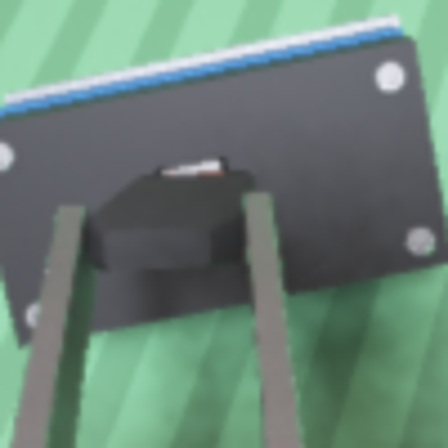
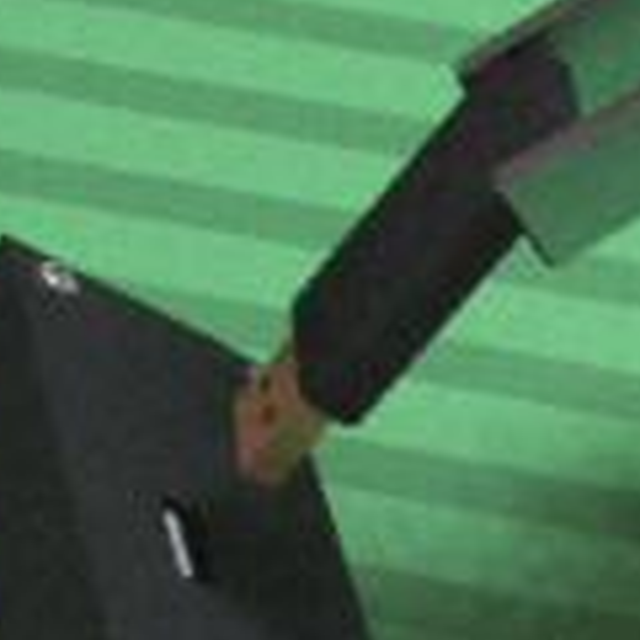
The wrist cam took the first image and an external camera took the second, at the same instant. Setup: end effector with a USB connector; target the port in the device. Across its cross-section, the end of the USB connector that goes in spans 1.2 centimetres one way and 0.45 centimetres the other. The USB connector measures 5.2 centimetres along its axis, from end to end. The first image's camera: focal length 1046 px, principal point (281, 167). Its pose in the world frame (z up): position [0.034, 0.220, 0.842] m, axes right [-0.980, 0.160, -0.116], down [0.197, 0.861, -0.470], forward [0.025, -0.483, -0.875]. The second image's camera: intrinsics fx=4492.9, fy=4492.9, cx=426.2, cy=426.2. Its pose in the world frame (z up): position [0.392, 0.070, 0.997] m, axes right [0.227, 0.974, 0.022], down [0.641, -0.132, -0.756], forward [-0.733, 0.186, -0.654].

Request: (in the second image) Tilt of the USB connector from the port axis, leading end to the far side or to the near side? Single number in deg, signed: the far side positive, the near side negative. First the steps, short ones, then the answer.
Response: If it were straight, the USB connector would be seen about 65° from end-on
It's seen about 62° from end-on
Its rear end leans 65 - 62 = 3° to the near side, so its leading end points to the far side
So: 3
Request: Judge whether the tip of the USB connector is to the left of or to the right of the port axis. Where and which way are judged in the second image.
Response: left
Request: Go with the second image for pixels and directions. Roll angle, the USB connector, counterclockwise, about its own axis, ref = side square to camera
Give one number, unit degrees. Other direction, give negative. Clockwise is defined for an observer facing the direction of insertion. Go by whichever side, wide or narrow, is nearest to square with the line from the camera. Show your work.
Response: Across its leading end, its midline runs from (235, 437) to (271, 455)
Square to the camera, that would run from (236, 432) to (270, 460)
So it's rolled about 26° counterclockwise
So: 26
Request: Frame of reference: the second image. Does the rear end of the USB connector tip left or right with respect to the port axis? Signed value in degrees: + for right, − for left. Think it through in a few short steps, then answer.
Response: Leading end at (253, 446)
50 mm back along its center line: (546, 101)
If it were straight, that would be at (568, 106)
The difference has a component of 19.3 px left
At about 10.22 px/mm, that's 19.3 / 10.22 = 1.9 mm
Its rear end leans asin(1.9 / 50) = 2° that way, so its leading end points right
So: -2
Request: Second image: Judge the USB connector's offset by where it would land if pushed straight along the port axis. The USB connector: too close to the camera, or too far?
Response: Too far
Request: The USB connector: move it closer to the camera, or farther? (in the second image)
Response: Closer
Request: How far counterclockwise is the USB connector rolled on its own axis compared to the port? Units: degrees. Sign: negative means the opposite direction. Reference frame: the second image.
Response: -8
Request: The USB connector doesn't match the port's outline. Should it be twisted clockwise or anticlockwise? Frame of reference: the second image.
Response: anticlockwise
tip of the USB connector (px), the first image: (203, 184)
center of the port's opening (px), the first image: (192, 176)
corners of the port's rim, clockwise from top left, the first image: (154, 169), (225, 154), (231, 183), (160, 197)
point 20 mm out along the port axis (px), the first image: (183, 200)
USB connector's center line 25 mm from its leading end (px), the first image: (185, 209)
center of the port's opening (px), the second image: (189, 542)
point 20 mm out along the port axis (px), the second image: (310, 412)
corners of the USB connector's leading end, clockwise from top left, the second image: (231, 402), (267, 420), (275, 491), (239, 473)
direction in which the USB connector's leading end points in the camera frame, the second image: [-0.59, 0.68, 0.44]
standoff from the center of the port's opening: 12.0 mm
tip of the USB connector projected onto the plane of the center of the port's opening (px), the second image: (182, 523)
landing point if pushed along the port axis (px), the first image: (207, 171)
